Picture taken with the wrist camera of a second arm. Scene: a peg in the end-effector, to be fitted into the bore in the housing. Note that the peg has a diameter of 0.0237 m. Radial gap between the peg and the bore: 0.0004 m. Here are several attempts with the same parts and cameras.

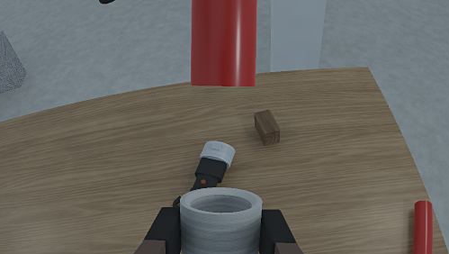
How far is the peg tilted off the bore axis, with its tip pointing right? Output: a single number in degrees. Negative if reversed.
0
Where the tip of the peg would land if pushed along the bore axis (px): x=221, y=199

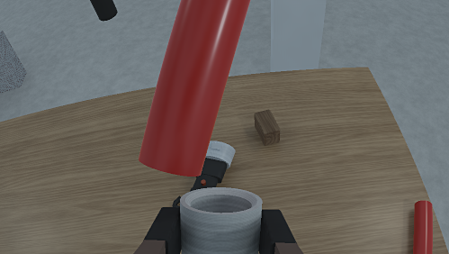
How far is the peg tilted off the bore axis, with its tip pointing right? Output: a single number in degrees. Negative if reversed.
-15
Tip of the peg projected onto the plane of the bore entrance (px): x=170, y=204

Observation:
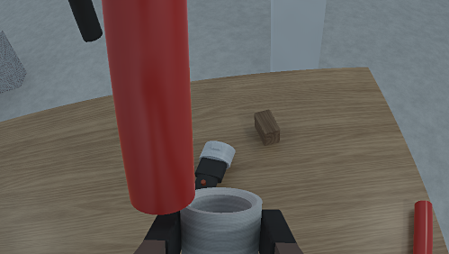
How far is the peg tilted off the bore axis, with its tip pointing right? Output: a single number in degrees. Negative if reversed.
2
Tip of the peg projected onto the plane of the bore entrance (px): x=163, y=211

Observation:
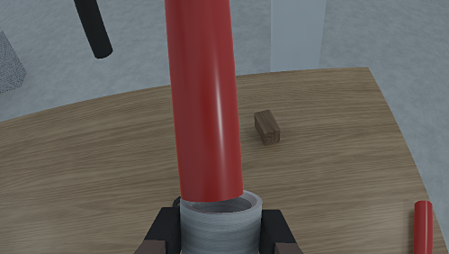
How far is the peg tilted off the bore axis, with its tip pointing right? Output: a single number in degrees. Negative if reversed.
5
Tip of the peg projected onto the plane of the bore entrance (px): x=212, y=204

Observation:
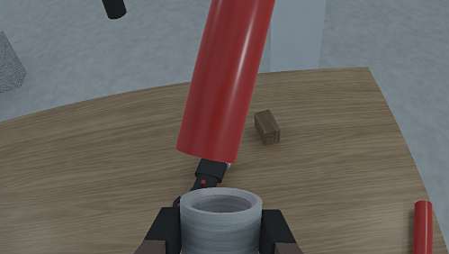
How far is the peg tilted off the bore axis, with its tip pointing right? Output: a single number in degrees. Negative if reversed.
-13
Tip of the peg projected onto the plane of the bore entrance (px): x=205, y=198

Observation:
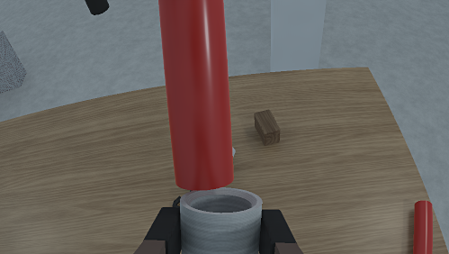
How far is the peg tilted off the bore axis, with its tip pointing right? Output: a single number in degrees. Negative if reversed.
4
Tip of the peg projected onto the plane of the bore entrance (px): x=204, y=194

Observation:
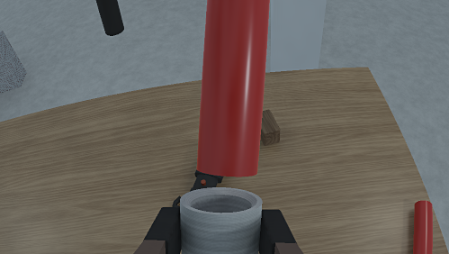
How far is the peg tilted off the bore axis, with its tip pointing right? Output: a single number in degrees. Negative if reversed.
-3
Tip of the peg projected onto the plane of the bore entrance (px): x=226, y=198

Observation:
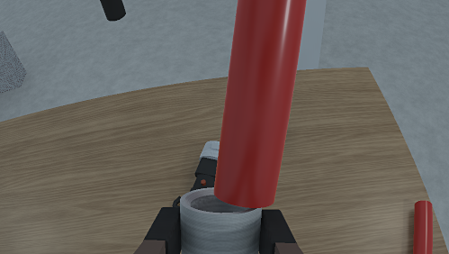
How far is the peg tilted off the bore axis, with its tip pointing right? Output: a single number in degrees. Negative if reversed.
-6
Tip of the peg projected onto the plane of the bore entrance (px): x=243, y=202
